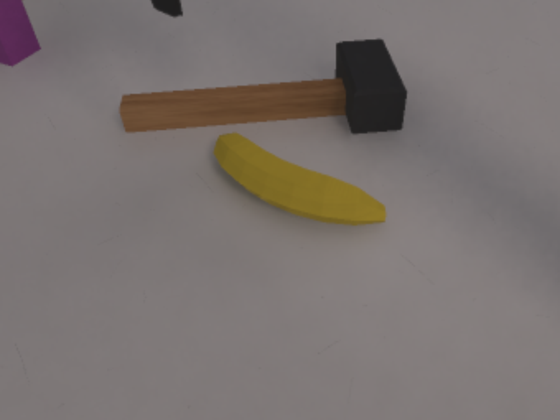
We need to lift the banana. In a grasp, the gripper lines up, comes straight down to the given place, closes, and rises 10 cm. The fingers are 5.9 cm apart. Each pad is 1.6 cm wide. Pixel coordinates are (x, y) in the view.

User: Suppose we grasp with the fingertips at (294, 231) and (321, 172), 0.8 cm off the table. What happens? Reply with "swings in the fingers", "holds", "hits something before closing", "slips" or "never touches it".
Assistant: holds
